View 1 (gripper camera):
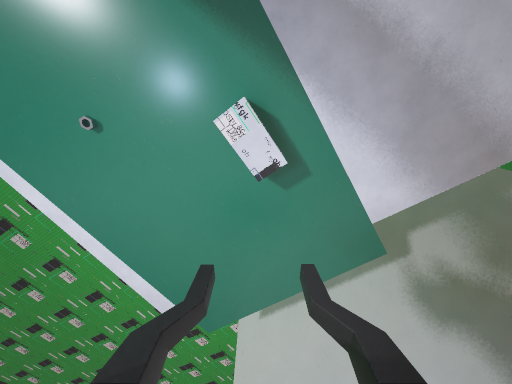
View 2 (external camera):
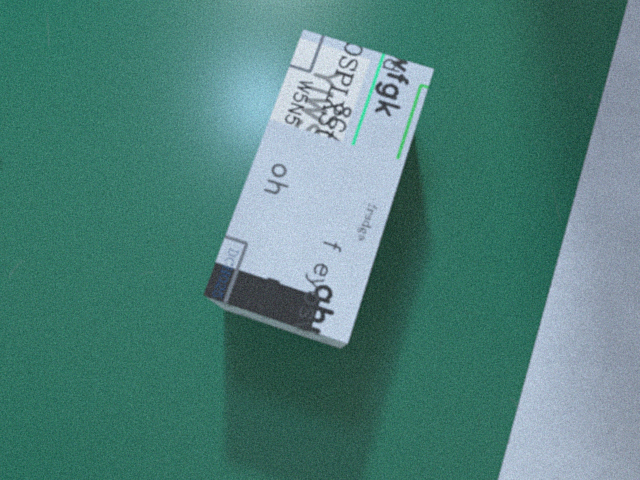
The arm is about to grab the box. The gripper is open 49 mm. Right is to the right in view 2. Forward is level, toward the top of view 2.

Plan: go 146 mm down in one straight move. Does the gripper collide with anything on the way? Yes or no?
No
